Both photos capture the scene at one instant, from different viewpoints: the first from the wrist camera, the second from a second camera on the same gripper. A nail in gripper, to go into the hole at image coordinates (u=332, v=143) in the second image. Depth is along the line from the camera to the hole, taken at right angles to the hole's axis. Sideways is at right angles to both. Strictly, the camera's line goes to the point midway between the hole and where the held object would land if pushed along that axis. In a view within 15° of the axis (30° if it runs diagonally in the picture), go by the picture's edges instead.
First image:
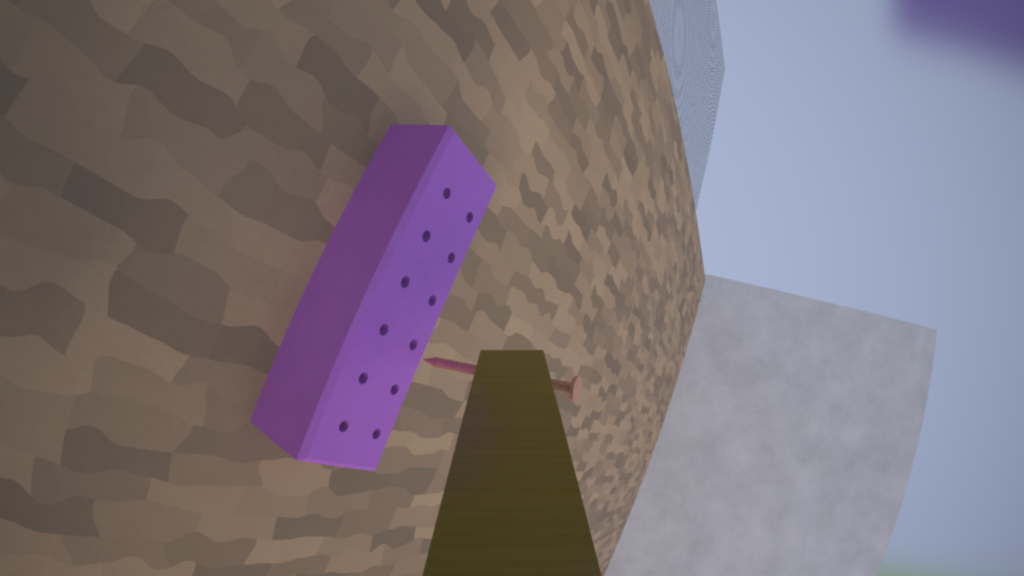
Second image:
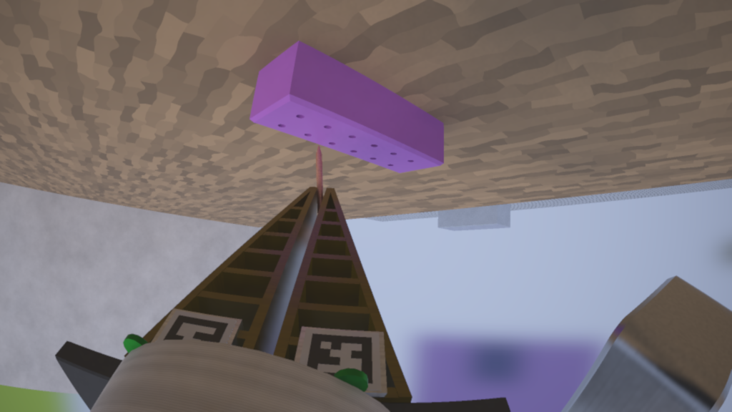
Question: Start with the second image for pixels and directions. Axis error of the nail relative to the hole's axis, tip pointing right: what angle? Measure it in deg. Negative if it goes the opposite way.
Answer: -7
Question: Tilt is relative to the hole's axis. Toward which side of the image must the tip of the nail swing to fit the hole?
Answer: Right
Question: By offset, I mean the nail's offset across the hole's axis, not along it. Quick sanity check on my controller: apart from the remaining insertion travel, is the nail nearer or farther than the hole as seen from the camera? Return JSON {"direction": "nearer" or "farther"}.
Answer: {"direction": "farther"}
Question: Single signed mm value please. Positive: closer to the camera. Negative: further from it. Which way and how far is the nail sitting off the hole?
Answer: -3.9
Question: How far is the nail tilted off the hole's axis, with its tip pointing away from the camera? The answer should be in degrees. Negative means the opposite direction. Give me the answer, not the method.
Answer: -4
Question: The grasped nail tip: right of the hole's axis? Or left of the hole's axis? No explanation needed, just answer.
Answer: left
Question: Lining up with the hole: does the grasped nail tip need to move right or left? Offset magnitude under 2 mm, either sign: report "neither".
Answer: right
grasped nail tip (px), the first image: [423, 359]
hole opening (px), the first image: [413, 344]
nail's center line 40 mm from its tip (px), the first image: [550, 384]
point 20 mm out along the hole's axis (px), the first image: [470, 366]
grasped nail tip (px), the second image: [318, 145]
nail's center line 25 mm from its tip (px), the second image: [320, 198]
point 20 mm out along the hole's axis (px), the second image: [328, 185]
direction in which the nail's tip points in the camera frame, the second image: [-0.05, -1.00, 0.08]
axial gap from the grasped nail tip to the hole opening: 0.2 mm
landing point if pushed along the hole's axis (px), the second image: [318, 145]
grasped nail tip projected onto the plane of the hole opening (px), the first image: [423, 359]
